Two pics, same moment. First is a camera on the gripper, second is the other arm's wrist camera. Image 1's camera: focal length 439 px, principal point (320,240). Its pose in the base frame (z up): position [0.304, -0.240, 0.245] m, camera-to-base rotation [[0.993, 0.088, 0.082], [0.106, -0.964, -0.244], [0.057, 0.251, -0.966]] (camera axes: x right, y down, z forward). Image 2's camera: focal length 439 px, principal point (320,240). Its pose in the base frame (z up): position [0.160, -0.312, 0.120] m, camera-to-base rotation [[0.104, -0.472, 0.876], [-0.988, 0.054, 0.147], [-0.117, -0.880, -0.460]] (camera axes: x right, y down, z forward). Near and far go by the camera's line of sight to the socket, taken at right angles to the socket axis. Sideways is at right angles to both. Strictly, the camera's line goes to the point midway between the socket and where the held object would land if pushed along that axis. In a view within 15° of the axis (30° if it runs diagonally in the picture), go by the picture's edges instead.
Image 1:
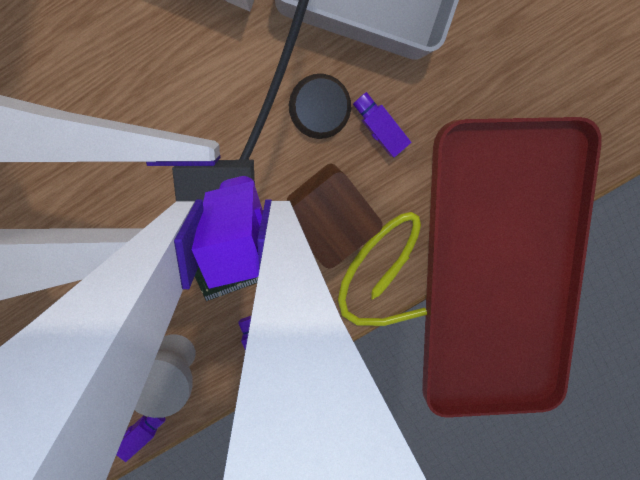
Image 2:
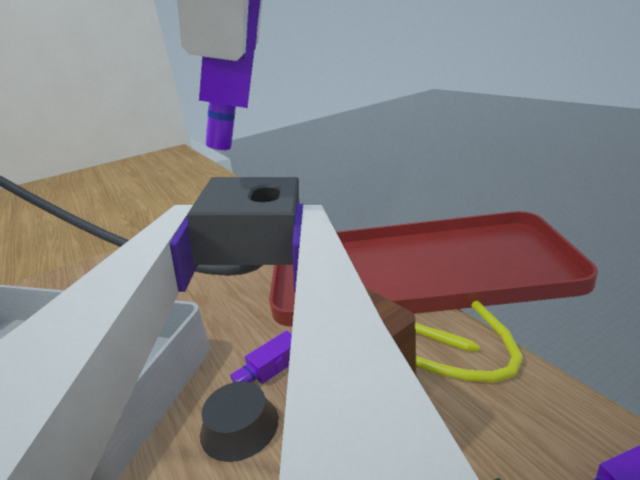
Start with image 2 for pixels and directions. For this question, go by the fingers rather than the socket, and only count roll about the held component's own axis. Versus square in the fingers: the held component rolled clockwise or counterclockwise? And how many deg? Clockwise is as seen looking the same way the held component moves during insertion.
12 degrees counterclockwise

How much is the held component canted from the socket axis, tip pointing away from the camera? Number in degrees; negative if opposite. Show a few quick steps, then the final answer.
If it were straight, the held component would be seen about 75° from end-on
It's seen about 76° from end-on
Its back end leans 76 - 75 = 1° away from the camera, so its tip points towards the camera
Final answer: -1

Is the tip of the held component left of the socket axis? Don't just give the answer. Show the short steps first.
Tip at (218,144), socket at (265,192)
Gap along the axis ≈ 11.3 mm
Pushed straight in, it lands at (222,180)
Its miss has a component of 42.0 px left
Scale that way ≈ 3.34 px/mm
Offset = 42.0 / 3.34 = 12.6 mm
Final answer: yes

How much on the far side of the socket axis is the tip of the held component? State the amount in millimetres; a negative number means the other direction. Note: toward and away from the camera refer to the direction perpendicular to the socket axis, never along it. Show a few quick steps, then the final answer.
Image 2: tip at (218,144), socket at (265,192)
Image 1: tip at (237,187), socket at (214,217)
Let g be the gap along the axis, d the offset away from image 2's camera, and s the offset to the right in image 2
s ≈ -12.6 mm
In image 2 it looks 15.1 mm out along the axis: 0.93 g + 0.36 d + 0.02 s = 15.1
In image 1 it looks 2.2 mm across the axis (right is positive): 0.77 d + 0.64 s = 2.2
Solving: g = 11.3 mm, d = 13.3 mm
Final answer: 13.3

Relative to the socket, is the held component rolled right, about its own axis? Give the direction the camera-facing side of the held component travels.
yes

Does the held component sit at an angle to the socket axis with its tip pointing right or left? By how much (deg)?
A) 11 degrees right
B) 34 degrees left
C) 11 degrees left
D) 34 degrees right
C
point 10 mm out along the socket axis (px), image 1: (210,225)
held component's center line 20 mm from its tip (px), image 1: (234,214)
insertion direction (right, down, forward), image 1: [-0.06, -0.36, 0.93]
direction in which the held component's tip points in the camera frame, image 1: [-0.11, -0.53, 0.84]
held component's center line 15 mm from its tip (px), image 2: (223,93)
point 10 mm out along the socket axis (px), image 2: (263,159)
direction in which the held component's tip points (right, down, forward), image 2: [-0.19, 0.90, 0.40]
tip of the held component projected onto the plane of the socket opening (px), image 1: (240,179)

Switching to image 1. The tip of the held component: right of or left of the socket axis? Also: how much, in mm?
2.6 mm right

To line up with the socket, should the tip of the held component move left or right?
left

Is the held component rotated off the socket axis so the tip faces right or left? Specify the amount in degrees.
8 degrees left

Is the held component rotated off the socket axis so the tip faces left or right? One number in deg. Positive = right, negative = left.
-8
